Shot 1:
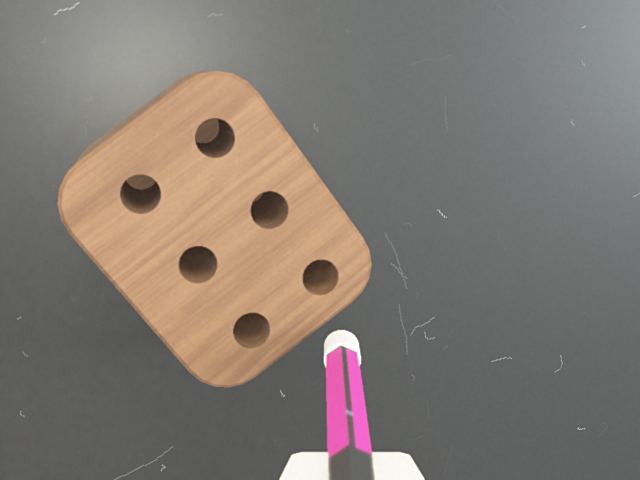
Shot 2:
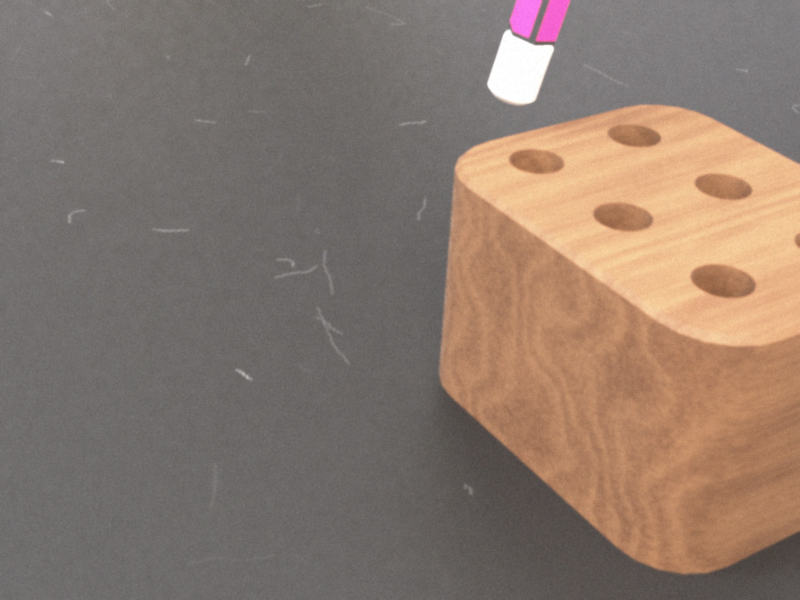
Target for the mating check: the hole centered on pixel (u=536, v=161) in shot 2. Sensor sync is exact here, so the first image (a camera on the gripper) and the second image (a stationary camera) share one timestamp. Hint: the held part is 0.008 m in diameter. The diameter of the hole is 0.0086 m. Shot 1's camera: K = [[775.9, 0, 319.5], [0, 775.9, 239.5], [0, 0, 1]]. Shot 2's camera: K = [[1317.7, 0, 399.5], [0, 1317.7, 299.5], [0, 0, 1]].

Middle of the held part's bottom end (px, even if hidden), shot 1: [341, 345]
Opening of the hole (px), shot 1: [320, 277]
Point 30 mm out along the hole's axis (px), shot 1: [354, 316]
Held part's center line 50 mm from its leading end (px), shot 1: [349, 445]
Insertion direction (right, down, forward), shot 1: [-0.22, -0.21, 0.95]
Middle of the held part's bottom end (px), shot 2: [510, 95]
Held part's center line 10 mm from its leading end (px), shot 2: [529, 39]
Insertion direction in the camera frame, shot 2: [-0.05, 0.84, 0.53]
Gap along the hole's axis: 3.8 mm
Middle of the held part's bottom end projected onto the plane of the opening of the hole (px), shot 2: [507, 117]
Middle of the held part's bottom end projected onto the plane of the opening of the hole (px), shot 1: [337, 340]

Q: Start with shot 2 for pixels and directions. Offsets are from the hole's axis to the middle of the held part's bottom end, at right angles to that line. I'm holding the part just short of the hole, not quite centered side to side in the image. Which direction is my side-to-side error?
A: Leftward.

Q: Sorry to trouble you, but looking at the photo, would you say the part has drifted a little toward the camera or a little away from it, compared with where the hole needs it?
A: away

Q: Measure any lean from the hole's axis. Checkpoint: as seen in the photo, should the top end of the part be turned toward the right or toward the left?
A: left
